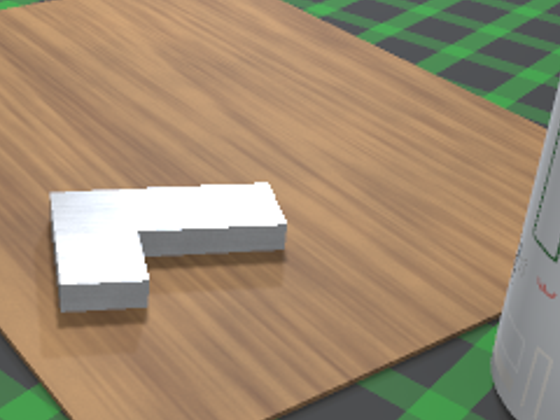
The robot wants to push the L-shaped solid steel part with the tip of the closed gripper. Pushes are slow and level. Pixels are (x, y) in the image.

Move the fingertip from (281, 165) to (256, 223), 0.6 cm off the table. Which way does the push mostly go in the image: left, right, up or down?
down

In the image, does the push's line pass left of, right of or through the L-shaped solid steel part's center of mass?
Right of it

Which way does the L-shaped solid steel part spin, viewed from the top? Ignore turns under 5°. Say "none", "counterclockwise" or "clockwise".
clockwise
